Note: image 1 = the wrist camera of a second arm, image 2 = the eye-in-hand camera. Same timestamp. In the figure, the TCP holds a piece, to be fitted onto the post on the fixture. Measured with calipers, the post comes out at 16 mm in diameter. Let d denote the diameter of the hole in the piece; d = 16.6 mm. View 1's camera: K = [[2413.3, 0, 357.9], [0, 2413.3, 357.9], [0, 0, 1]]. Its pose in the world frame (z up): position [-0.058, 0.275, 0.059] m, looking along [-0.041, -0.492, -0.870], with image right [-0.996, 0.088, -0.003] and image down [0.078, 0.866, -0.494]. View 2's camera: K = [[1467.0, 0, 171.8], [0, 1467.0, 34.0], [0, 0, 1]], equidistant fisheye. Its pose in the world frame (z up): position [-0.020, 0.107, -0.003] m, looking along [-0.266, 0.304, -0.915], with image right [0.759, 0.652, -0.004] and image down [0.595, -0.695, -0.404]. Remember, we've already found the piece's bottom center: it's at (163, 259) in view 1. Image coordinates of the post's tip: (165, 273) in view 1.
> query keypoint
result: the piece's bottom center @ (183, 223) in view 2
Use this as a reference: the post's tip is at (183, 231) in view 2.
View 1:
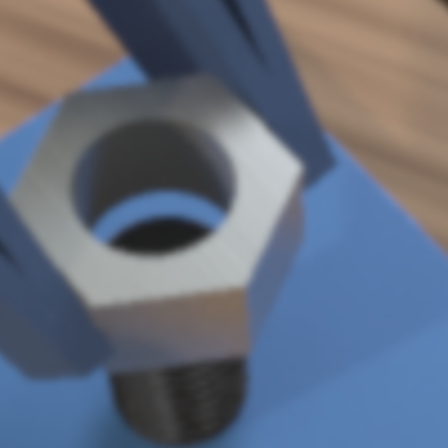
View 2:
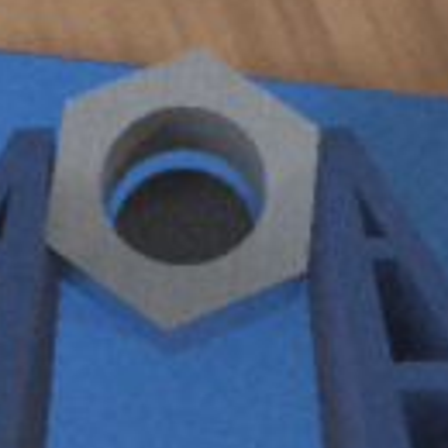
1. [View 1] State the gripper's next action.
It's lined up and straight, so guide it straight on.
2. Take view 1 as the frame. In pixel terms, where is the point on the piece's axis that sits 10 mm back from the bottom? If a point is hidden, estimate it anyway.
(156, 206)
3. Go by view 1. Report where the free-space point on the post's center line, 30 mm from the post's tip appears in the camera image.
(141, 106)
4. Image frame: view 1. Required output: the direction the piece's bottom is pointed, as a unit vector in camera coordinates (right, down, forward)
[0.00, 0.50, 0.87]
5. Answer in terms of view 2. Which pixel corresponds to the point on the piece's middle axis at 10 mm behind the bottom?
(183, 195)
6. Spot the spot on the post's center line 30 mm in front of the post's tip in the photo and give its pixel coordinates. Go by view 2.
(184, 138)
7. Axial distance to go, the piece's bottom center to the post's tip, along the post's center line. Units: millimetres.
3 mm
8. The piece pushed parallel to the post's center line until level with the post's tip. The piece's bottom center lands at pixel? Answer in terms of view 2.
(183, 231)
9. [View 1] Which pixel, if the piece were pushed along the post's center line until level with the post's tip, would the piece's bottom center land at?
(165, 274)
